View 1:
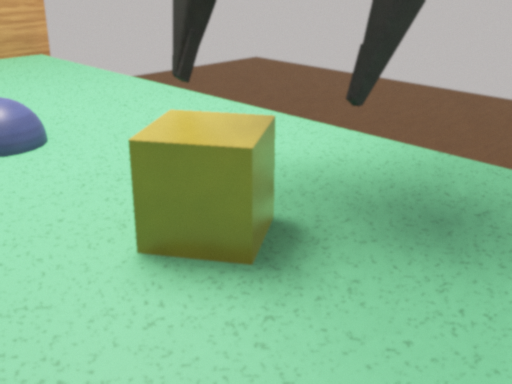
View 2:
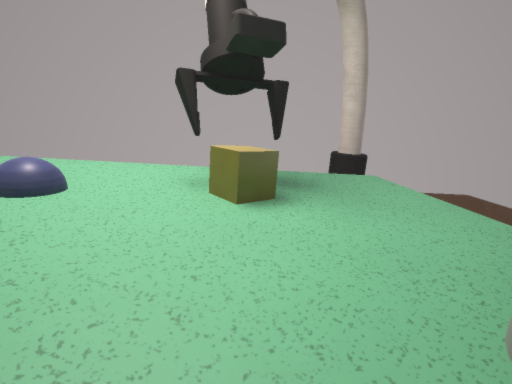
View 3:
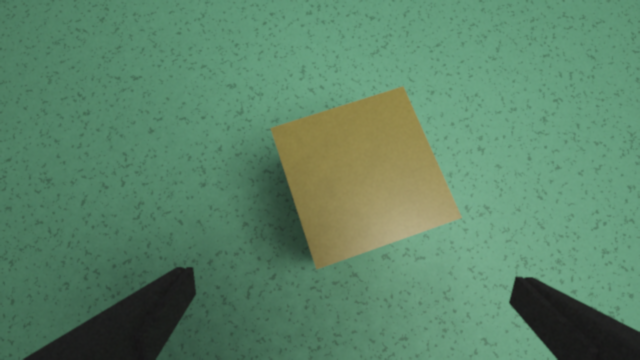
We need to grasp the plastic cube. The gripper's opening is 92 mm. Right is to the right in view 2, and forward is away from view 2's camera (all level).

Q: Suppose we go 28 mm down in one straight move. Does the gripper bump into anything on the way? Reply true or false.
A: false
